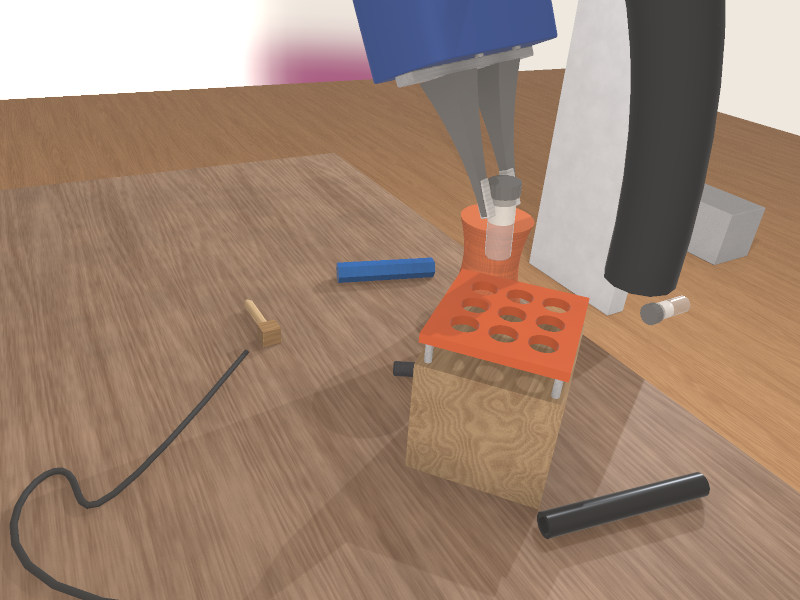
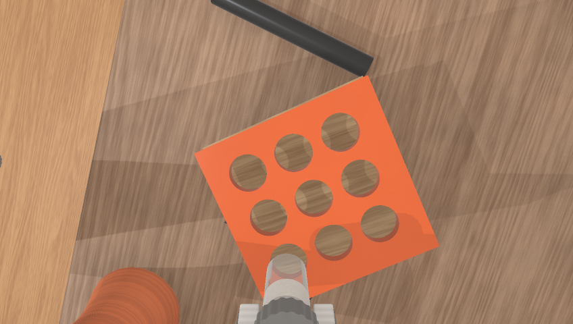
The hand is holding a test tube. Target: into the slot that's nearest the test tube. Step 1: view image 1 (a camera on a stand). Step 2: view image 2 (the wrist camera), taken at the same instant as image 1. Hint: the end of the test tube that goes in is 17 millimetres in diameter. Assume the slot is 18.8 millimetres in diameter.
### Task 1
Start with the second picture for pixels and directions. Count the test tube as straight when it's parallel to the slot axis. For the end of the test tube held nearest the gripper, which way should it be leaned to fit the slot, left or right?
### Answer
left
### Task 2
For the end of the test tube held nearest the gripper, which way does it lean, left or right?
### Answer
right
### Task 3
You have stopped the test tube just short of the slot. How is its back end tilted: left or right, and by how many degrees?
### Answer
Right, 3°
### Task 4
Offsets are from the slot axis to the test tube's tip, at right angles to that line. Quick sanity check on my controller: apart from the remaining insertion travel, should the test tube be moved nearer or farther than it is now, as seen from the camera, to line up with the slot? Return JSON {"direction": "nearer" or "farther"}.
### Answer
{"direction": "farther"}
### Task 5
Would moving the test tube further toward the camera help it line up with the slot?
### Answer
No
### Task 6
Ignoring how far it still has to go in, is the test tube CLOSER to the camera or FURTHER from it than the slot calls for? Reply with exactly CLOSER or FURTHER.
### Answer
CLOSER
